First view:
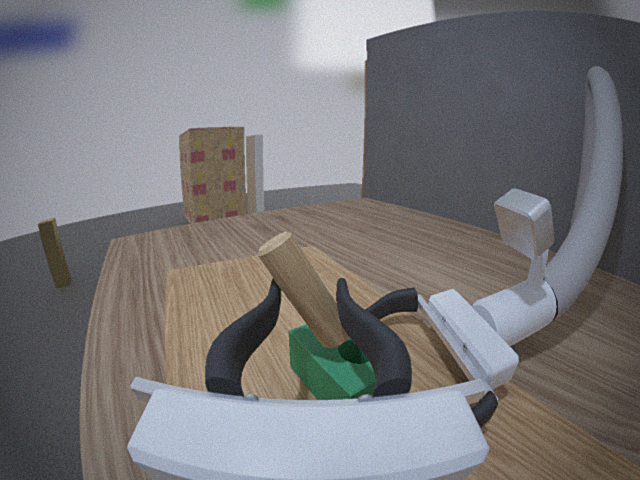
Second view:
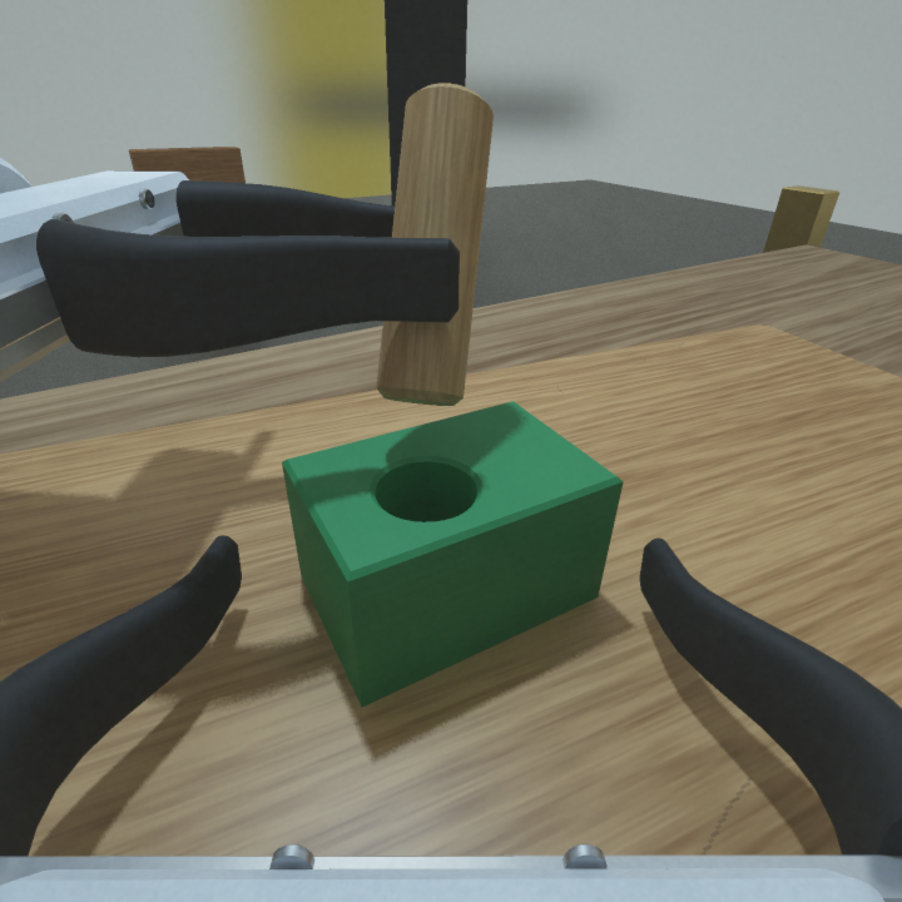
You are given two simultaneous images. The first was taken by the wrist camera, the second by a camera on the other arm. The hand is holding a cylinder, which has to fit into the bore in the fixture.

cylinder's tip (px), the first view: [338, 337]
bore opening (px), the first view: [357, 349]
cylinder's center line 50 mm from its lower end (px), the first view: [292, 271]
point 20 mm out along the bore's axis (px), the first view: [361, 326]
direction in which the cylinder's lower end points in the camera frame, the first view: [0.51, 0.83, 0.23]
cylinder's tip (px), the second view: [419, 401]
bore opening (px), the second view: [426, 486]
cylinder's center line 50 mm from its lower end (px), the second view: [441, 190]
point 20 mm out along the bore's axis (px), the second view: [425, 409]
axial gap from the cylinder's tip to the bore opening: 14.3 mm
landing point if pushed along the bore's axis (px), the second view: [419, 452]
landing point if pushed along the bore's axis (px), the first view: [336, 353]
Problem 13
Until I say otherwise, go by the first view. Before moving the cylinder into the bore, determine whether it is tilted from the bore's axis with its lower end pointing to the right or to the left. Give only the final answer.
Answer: right
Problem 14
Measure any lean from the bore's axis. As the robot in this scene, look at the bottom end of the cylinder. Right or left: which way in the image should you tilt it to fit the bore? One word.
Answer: left
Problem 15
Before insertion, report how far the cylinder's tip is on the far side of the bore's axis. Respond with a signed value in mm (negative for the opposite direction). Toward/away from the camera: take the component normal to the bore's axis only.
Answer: -5.7
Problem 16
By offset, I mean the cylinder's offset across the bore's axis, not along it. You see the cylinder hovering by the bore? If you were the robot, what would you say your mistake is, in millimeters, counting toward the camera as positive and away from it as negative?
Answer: +5.7 mm
